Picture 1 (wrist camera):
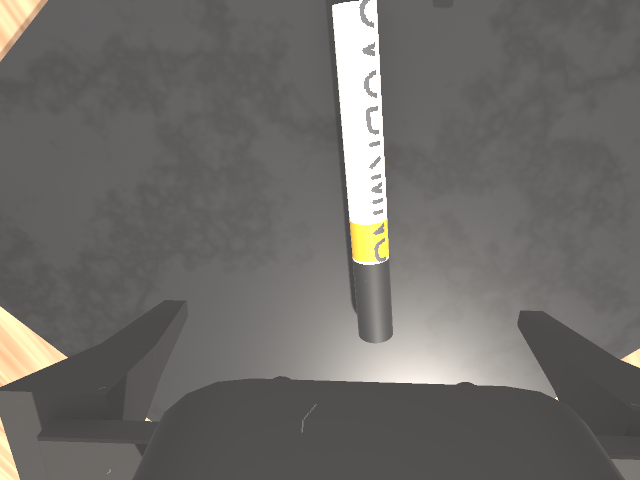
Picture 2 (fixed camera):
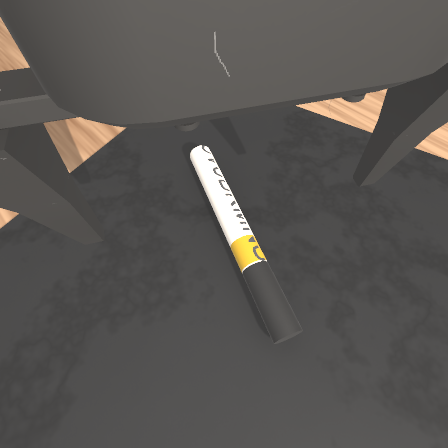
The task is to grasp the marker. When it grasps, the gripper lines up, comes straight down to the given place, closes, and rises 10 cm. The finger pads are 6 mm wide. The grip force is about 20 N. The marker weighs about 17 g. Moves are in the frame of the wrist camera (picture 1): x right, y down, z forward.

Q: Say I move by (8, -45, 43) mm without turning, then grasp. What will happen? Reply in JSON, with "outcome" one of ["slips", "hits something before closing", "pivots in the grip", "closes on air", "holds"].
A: {"outcome": "holds"}
